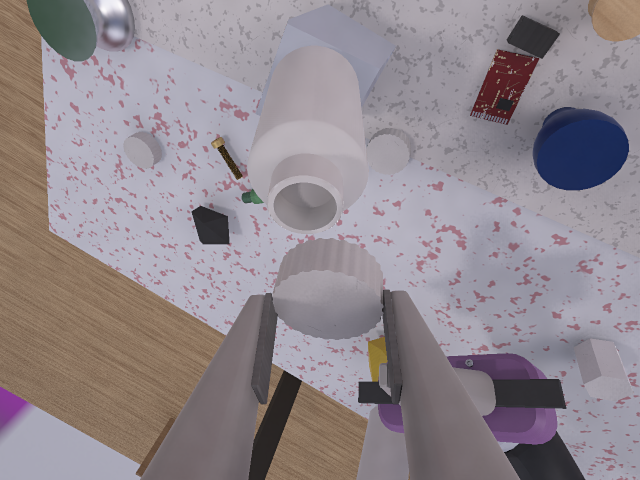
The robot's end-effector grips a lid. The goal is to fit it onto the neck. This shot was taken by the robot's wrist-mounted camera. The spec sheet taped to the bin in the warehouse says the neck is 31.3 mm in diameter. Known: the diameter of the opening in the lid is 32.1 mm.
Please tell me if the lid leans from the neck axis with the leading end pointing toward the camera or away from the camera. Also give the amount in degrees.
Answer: 3° away
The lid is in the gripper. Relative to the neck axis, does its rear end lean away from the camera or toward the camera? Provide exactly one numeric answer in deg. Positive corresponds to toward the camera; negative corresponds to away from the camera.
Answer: 3
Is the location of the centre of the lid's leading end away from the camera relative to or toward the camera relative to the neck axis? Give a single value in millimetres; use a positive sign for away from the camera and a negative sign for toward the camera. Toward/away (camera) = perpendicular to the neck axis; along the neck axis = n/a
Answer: 3.2
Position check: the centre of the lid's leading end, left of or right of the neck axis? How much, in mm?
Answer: 10.7 mm right
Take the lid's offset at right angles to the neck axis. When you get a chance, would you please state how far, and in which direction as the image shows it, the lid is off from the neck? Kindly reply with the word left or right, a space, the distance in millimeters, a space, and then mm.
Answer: right 10.7 mm
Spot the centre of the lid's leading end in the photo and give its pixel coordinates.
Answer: (330, 276)
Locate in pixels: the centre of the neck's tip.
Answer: (305, 207)
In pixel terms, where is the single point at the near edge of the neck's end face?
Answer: (305, 177)
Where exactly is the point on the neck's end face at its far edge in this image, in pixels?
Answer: (304, 234)
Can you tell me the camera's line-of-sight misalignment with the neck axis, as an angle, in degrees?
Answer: 41
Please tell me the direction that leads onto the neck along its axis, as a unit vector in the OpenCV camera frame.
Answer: [0.03, -0.70, 0.72]
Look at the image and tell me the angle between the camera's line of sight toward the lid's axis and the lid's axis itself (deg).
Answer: 49
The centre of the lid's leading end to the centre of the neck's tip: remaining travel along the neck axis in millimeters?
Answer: 31.9 mm
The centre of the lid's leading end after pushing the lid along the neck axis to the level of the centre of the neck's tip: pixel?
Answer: (331, 215)
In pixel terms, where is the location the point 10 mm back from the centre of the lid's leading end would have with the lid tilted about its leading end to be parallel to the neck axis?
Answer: (330, 299)
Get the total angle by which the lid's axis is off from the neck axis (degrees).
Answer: 6
